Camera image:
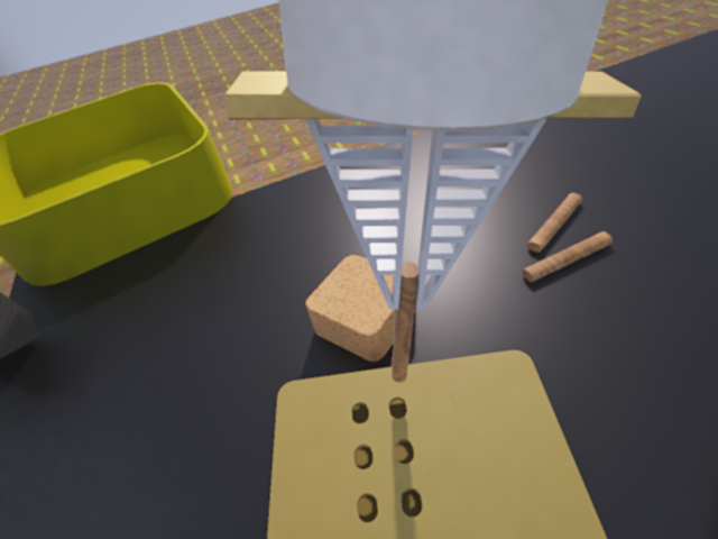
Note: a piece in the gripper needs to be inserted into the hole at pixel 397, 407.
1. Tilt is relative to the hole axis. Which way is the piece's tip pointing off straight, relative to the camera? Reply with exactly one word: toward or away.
toward
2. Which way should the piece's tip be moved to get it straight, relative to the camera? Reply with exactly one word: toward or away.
away
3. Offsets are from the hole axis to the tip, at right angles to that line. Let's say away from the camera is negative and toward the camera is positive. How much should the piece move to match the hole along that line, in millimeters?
+9 mm
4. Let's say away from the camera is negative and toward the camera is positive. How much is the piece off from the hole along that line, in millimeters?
-9 mm
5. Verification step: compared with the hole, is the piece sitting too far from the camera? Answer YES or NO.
YES
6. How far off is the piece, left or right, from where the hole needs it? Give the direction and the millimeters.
3 mm right
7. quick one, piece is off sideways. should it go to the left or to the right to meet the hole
to the left
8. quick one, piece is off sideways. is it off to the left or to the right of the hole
to the right
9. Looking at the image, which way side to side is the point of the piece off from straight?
Left
